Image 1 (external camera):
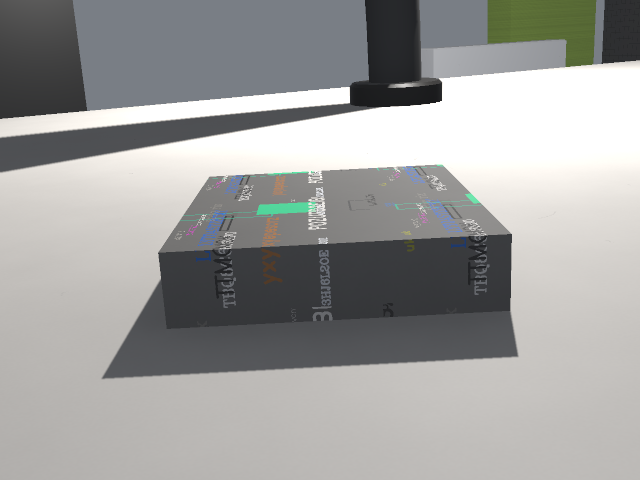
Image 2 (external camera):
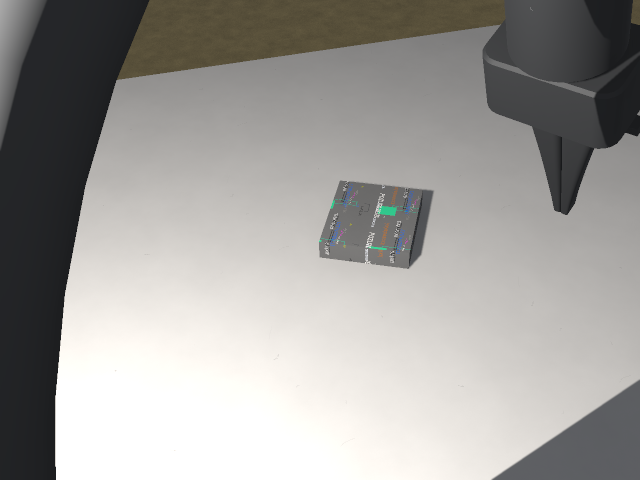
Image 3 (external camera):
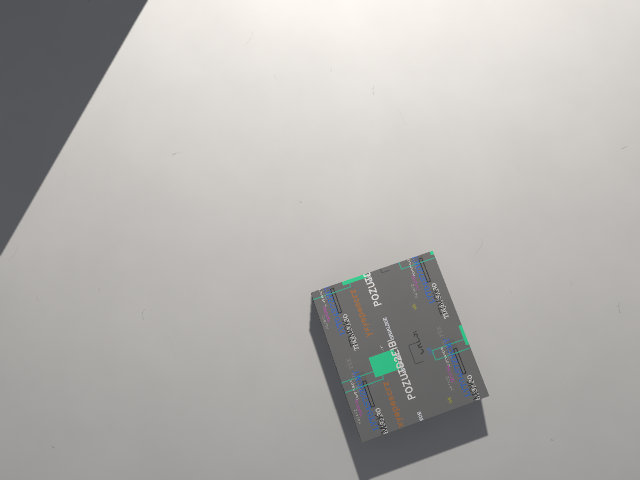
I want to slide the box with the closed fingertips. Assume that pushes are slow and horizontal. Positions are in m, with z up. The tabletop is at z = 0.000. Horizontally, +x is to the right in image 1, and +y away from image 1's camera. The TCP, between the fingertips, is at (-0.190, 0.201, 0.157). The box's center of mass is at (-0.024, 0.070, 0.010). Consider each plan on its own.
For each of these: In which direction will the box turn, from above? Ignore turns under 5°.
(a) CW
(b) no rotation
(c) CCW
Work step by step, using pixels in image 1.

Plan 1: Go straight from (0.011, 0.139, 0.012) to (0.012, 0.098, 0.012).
Center of mass: (331, 230)
Path: (416, 179) to (432, 201)
Looking along the push, its line passes 0.037 m left of the center of mass.
Pushing on the left turns it clockwise.
Answer: a

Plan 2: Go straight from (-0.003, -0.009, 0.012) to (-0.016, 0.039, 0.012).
Center of mass: (331, 230)
Path: (433, 313) to (361, 252)
The line of the push goes through the center of mass.
That leaves almost no lever to turn it.
Answer: b

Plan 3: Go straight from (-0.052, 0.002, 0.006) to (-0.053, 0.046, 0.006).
Center of mass: (331, 230)
Path: (217, 329) to (234, 271)
Looking along the push, its line passes 0.029 m left of the center of mass.
Pushing on the left turns it clockwise.
Answer: a

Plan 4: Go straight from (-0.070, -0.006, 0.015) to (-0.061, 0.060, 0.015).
Center of mass: (331, 230)
Path: (124, 309) to (208, 230)
Looking along the push, its line passes 0.035 m left of the center of mass.
Pushing on the left turns it clockwise.
Answer: a

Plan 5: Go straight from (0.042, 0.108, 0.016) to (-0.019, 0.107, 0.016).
Center of mass: (331, 230)
Path: (511, 179) to (343, 188)
Looking along the push, its line passes 0.037 m right of the center of mass.
Pushing on the right turns it counterclockwise.
Answer: c
